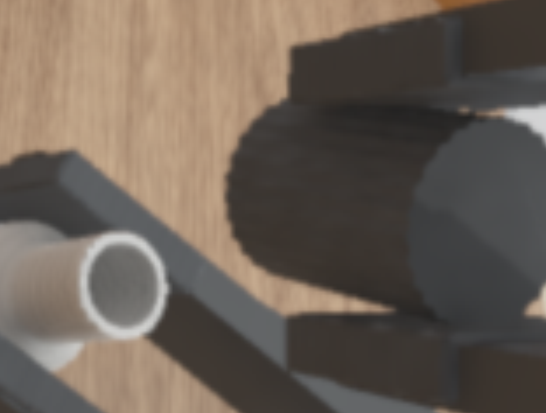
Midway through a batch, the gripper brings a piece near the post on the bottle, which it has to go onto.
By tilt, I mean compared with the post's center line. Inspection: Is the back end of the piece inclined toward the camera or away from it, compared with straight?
The back end is inclined 5.9° toward the camera.

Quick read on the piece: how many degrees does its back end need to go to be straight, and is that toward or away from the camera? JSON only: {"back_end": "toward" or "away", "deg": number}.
{"back_end": "away", "deg": 5.9}

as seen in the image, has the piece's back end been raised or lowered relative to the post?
it's been lowered.

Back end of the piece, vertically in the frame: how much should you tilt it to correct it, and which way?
14.2°, up

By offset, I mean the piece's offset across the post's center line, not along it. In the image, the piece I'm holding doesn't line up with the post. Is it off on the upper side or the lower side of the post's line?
upper

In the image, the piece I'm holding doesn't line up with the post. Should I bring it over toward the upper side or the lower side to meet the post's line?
lower
